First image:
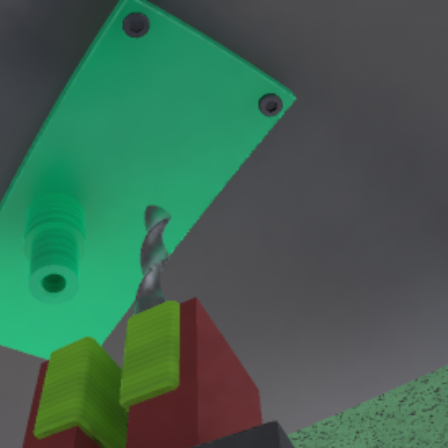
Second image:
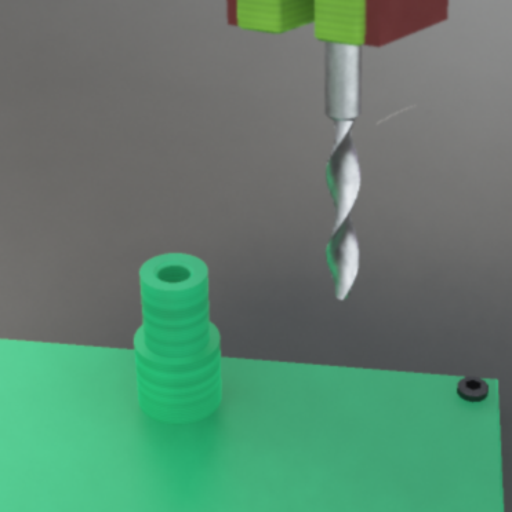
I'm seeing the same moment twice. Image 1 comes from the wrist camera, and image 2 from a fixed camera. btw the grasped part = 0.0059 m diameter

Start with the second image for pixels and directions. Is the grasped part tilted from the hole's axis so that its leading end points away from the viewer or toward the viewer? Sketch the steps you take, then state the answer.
If it were straight, the grasped part would be seen about 55° from end-on
It's seen about 64° from end-on
Its back end leans 64 - 55 = 9° away from the viewer, so its leading end points toward the viewer
Answer: toward

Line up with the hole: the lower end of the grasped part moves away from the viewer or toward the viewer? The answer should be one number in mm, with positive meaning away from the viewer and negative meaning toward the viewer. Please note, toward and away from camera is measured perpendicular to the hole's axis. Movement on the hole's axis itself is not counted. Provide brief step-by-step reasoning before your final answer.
The second image: leading end at [342, 292], hole at [173, 271]
The first image: leading end at [158, 212], hole at [53, 285]
Let g be the gap along the axis, d the offset away from the second image's camera, and s the offset to the right in the second image
s ≈ 30.7 mm
In the second image it looks -5.1 mm out along the axis: 0.83 g + 0.55 d - 0.05 s = -5.1
In the first image it looks 22.3 mm across the axis (right is positive): -0.96 d + 0.29 s = 22.3
Solving: g = 5.0 mm, d = -14.0 mm
Answer: 14.0

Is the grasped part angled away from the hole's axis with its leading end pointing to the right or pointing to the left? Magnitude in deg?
right, 2 degrees

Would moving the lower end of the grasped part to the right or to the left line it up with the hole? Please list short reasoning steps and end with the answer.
Leading end at [342, 292], hole at [173, 271]
Gap along the axis ≈ 4.8 mm
Pushed straight in, it lands at [341, 314]
Its miss has a component of 167.4 px to the right
Scale that way ≈ 5.45 px/mm
Offset = 167.4 / 5.45 = 30.7 mm
Answer: left
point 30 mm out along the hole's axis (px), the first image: [53, 376]
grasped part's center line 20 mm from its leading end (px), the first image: [154, 264]
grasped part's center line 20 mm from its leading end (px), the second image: [342, 186]
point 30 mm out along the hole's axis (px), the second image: [166, 127]
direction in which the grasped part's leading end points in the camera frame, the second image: [0.00, 0.90, 0.44]
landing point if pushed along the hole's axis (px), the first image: [155, 200]

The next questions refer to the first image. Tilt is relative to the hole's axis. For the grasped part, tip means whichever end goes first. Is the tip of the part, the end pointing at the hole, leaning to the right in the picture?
Yes

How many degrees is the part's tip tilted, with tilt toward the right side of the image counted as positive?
9°
